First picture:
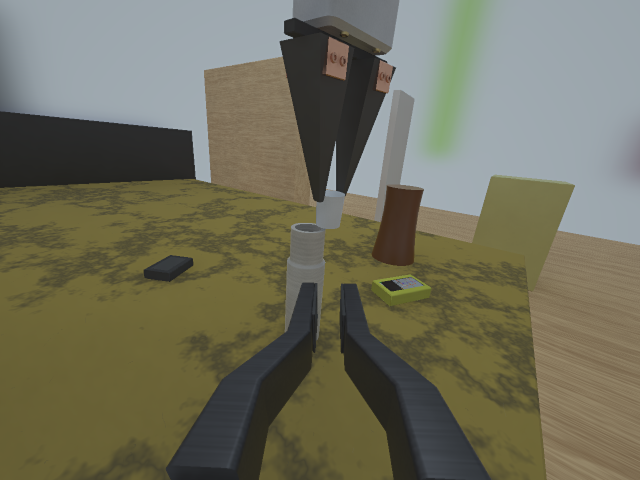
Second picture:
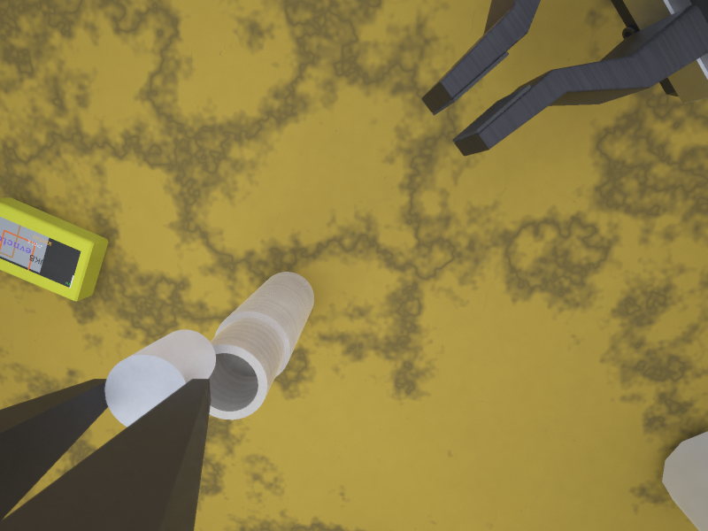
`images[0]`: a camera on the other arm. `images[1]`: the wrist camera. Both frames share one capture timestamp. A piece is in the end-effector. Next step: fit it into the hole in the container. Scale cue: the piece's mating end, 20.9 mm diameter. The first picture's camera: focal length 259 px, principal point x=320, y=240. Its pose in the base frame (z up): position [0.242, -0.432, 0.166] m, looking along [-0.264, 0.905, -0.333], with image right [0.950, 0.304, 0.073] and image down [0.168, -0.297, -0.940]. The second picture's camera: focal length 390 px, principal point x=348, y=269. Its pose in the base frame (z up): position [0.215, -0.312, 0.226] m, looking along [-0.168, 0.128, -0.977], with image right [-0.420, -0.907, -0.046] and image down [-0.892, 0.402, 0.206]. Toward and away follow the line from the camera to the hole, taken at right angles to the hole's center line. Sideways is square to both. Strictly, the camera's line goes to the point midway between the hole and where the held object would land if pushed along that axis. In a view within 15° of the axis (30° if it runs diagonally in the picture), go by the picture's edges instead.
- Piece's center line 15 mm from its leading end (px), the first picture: x=329, y=206
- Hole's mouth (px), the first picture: x=308, y=227
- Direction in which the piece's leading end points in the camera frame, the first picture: [-0.08, 0.91, 0.40]
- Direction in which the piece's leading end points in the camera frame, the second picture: [0.00, -0.15, 0.99]
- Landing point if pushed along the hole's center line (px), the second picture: x=190, y=353
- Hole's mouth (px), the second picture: x=226, y=382
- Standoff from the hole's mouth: 3.1 mm
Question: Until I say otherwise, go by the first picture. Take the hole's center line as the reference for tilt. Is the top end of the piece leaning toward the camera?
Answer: Yes
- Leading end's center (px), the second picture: x=186, y=357
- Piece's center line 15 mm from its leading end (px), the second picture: x=165, y=377
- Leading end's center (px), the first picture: x=327, y=224
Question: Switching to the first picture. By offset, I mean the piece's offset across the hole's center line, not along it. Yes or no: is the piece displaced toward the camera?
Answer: No
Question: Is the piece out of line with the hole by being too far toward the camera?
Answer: No
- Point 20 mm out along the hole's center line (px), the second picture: x=202, y=416
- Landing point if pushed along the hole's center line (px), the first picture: x=327, y=228
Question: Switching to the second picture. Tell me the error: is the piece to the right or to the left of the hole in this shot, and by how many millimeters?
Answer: To the left, 15.7 millimeters
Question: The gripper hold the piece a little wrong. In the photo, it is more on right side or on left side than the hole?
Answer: Left side
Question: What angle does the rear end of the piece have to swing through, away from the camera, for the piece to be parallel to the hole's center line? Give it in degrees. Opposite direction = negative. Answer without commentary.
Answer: 4.0
